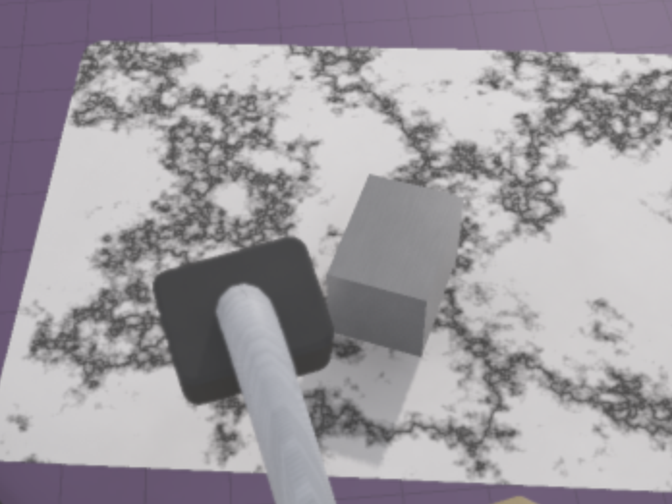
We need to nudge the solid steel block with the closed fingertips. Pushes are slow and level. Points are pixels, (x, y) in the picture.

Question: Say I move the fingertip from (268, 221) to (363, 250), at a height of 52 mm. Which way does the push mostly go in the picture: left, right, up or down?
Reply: right

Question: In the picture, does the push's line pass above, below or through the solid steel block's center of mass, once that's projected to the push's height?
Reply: Below it

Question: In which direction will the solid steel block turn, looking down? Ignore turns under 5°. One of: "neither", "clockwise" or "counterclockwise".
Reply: counterclockwise
